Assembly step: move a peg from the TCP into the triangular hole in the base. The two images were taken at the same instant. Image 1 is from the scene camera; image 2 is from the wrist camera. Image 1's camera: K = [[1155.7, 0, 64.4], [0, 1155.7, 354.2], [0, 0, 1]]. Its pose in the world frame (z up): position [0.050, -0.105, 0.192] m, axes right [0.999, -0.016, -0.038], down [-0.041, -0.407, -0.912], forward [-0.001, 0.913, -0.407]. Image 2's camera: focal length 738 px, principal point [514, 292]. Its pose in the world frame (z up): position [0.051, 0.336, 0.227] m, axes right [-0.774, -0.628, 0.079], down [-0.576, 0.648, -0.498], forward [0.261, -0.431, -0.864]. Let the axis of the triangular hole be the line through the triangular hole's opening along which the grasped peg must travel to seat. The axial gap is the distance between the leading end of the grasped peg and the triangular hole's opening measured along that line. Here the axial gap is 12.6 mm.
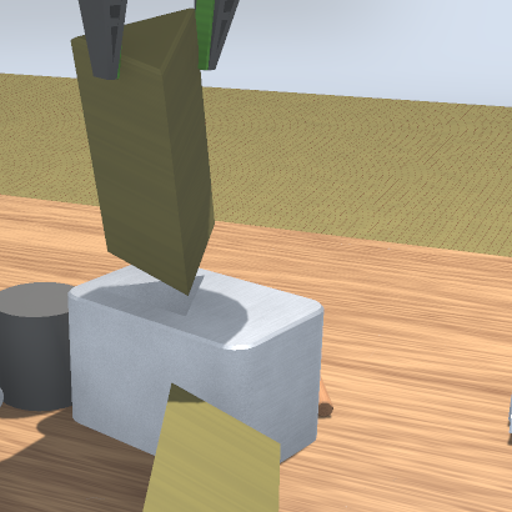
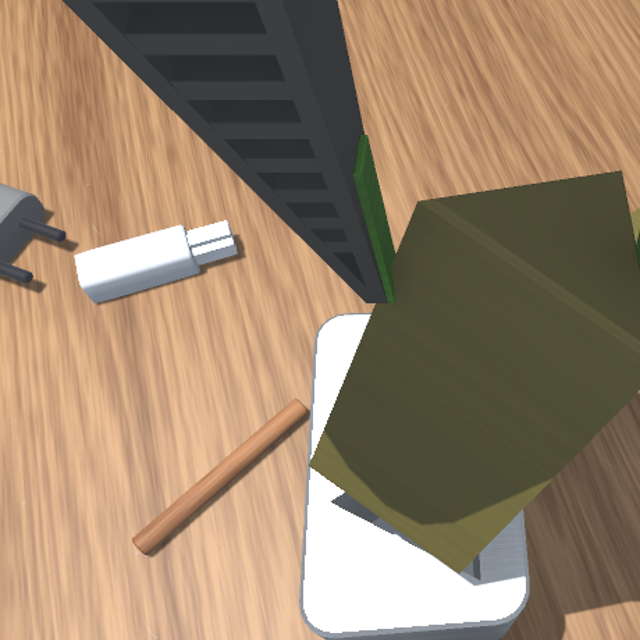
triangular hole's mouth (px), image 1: [163, 292]
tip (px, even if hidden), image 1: [170, 258]
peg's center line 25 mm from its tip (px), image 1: [163, 204]
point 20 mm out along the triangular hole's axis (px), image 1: [162, 242]
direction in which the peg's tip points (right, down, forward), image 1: [0.16, 0.72, 0.67]
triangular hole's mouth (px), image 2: [427, 495]
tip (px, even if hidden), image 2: [410, 482]
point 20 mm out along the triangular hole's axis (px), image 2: [425, 473]
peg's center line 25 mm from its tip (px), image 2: [441, 434]
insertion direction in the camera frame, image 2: [-0.08, 0.50, 0.86]
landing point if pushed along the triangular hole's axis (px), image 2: [412, 495]
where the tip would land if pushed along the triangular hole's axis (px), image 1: [170, 290]
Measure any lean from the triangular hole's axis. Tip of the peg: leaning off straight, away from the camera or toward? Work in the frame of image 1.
Away
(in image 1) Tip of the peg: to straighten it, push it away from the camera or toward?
Toward
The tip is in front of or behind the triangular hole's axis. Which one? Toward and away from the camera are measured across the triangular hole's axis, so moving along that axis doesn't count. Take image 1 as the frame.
behind
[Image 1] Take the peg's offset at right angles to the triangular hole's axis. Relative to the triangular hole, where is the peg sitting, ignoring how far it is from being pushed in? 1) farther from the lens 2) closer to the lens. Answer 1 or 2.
1
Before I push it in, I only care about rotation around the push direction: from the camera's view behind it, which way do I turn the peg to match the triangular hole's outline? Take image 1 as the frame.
Counterclockwise
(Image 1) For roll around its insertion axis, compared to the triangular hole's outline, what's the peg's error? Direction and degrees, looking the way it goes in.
Clockwise 5°
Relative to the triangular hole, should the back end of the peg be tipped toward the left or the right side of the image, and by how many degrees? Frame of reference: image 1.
Toward the right side, 6 degrees
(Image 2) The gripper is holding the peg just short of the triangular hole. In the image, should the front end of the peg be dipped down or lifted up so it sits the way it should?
up
